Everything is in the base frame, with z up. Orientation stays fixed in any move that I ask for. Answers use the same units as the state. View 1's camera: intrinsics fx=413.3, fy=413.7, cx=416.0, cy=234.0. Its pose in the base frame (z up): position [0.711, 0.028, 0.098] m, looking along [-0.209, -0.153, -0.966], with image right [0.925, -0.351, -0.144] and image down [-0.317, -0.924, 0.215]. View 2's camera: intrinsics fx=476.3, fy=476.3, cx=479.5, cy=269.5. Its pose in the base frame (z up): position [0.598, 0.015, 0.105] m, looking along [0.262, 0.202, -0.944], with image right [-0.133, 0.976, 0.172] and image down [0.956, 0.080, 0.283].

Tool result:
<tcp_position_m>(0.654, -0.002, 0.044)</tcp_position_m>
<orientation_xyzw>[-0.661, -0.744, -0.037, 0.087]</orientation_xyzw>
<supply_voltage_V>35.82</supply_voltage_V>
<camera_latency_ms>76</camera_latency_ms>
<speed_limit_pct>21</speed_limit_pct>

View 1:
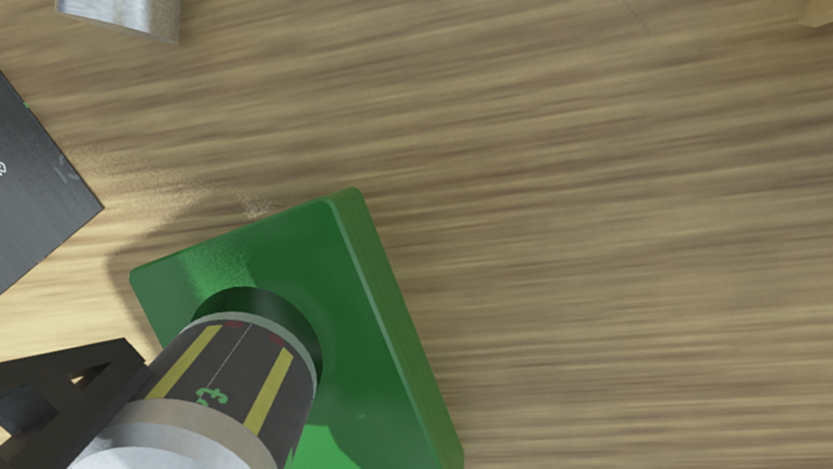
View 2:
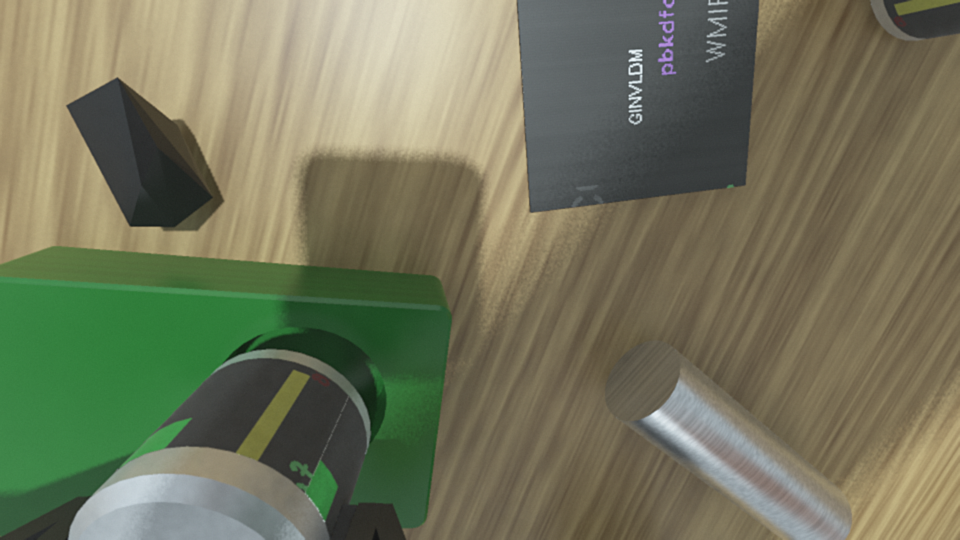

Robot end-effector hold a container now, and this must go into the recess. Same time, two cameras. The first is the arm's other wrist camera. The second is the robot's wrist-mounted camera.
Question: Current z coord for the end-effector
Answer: 0.044 m
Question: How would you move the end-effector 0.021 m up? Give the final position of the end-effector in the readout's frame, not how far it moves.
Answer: (0.654, -0.002, 0.065)
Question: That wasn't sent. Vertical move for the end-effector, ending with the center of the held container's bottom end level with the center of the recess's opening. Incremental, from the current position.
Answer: (0.000, 0.000, -0.004)
